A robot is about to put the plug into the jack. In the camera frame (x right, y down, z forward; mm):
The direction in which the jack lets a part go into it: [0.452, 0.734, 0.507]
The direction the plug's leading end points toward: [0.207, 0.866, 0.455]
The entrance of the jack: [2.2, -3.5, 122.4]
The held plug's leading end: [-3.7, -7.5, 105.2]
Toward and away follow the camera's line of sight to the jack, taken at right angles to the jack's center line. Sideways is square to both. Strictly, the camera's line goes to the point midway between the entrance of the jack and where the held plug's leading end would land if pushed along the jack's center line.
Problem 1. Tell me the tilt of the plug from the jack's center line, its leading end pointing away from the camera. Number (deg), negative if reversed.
-3
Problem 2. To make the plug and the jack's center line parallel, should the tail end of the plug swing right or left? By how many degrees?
left, 16 degrees
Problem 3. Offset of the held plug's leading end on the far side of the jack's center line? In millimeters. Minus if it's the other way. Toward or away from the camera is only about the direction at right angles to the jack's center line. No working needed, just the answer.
-11.6
